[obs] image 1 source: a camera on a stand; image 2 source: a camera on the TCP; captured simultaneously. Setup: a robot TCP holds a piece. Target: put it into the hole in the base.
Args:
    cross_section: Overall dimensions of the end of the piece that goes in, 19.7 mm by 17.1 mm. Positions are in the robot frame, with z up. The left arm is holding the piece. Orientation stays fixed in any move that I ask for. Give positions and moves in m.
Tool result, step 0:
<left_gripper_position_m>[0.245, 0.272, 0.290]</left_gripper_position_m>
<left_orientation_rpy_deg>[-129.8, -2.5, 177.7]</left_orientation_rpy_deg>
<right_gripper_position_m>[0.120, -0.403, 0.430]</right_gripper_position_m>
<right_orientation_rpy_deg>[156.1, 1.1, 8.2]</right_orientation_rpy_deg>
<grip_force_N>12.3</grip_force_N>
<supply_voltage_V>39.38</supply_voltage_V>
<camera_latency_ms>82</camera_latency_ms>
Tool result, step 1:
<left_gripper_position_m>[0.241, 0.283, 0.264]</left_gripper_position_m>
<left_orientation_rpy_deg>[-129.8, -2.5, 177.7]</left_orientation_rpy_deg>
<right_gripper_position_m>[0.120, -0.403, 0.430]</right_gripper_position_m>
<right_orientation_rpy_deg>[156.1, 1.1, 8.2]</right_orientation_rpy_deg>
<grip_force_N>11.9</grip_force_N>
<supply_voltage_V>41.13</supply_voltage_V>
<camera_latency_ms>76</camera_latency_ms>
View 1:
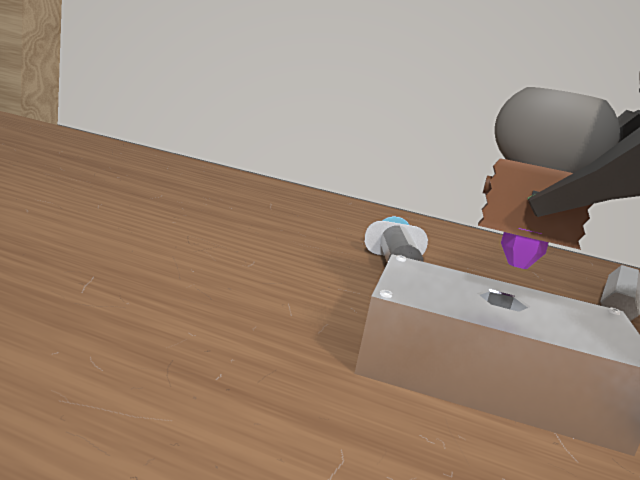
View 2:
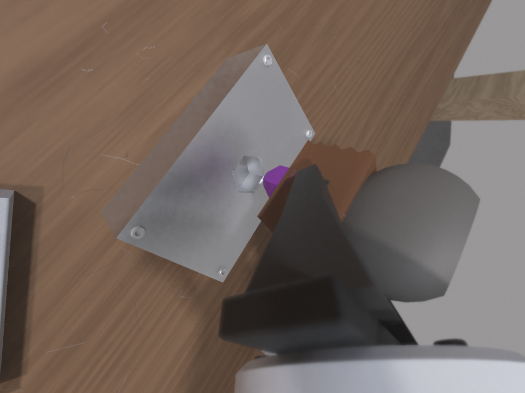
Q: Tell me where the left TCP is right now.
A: [0.241, 0.283, 0.264]
